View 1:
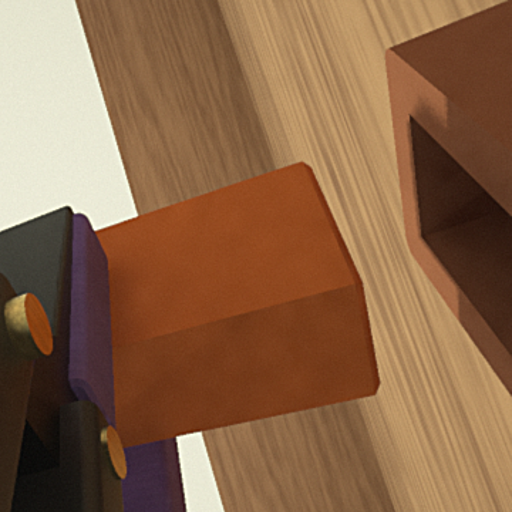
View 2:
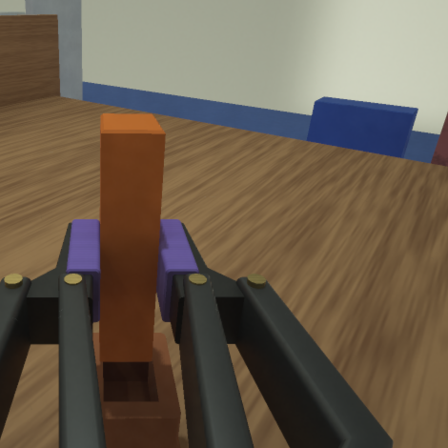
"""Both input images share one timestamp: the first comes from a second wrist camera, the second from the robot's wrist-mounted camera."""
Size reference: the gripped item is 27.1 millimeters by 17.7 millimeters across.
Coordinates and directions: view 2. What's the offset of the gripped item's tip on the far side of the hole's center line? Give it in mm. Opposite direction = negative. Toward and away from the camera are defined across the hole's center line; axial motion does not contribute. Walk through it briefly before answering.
View 2: leading end at (123, 337), hole at (128, 370)
View 1: leading end at (344, 269), hole at (464, 237)
Let g be the gap along the axis, d the offset away from view 2's camera, and s the offset to the right in view 2
s ≈ -2.3 mm
In view 2 it looks 11.2 mm out along the axis: 0.71 g + 0.7 d + 0.01 s = 11.2
In view 1 it looks 13.1 mm out along the axis: 0.96 g + 0.2 d - 0.2 s = 13.1
Solving: g = 12.5 mm, d = 3.4 mm
Final answer: 3.4
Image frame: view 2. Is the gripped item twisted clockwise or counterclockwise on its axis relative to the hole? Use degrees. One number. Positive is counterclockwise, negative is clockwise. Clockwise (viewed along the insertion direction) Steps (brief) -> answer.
Across its leading end, its midline runs from (101, 337) to (145, 337)
Matched to the hole, that would run from (101, 337) to (145, 337)
So it's rolled about 0°
Final answer: 0
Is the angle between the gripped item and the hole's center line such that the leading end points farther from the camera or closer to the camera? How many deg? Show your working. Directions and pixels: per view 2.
Leading end at (123, 337)
50 mm back along its center line: (127, 210)
If it were straight, that would be at (127, 214)
The difference has a component of 3.9 px farther from the camera
At about 1.34 px/mm, that's 3.9 / 1.34 = 2.9 mm
Its rear end leans asin(2.9 / 50) = 3° that way, so its leading end points closer to the camera
Final answer: 3° closer
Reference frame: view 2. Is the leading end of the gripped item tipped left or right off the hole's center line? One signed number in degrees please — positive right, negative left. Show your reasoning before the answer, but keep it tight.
Leading end at (123, 337)
50 mm back along its center line: (127, 210)
If it were straight, that would be at (127, 214)
The difference has a component of 0.6 px left
At about 3.12 px/mm, that's 0.6 / 3.12 = 0.2 mm
Its rear end leans asin(0.2 / 50) = 0° that way
Final answer: 0
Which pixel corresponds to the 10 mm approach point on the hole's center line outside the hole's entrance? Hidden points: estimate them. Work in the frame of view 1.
(372, 265)
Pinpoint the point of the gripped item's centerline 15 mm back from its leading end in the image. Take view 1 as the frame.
(225, 301)
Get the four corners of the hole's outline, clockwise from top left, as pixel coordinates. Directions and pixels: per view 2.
(102, 344), (150, 344), (158, 401), (103, 401)
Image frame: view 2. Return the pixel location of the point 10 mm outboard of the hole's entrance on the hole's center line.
(129, 349)
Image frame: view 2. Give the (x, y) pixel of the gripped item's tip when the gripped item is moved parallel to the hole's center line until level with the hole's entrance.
(122, 363)
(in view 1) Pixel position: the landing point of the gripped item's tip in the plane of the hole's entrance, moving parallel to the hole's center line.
(452, 235)
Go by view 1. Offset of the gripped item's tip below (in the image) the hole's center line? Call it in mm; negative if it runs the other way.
-0.6
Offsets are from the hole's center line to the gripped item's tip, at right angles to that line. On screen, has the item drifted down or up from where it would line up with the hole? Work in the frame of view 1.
Up
